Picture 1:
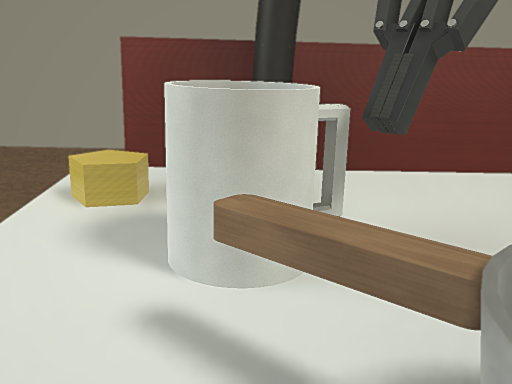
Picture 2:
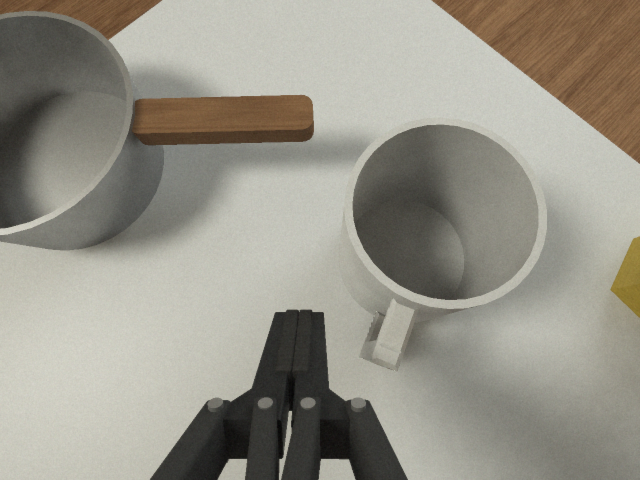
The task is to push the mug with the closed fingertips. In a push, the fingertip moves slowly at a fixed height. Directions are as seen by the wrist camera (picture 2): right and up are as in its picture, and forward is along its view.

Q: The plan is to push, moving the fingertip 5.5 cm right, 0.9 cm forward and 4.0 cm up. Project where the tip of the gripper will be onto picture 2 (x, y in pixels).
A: (418, 237)

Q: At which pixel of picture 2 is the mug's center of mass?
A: (412, 251)

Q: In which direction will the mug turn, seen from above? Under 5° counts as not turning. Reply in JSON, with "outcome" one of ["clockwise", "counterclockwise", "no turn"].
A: {"outcome": "no turn"}

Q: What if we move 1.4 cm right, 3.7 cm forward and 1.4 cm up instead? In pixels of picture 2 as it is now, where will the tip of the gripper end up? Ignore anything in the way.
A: (328, 285)
